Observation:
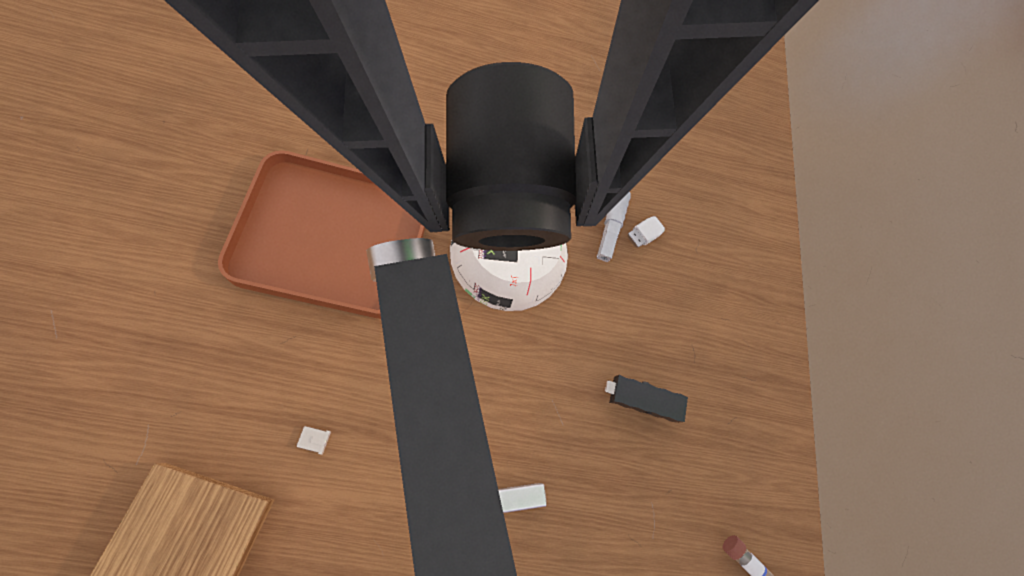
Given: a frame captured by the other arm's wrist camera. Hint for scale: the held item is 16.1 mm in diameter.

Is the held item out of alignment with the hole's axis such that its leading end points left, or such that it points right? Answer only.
left
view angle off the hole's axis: 79°
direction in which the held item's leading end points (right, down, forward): [-0.19, -0.98, 0.05]
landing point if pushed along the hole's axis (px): (399, 239)
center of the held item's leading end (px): (399, 246)

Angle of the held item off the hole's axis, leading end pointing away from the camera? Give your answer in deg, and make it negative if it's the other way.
-1
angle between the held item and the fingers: 0°
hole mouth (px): (511, 241)
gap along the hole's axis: 1.6 mm

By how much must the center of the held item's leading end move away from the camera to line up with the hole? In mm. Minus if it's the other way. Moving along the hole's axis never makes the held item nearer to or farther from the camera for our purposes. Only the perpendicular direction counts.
1.1

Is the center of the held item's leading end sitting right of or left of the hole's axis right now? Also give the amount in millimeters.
left, 27.9 mm

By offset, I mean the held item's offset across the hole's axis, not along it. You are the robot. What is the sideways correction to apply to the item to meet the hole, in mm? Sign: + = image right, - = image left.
+27.9 mm
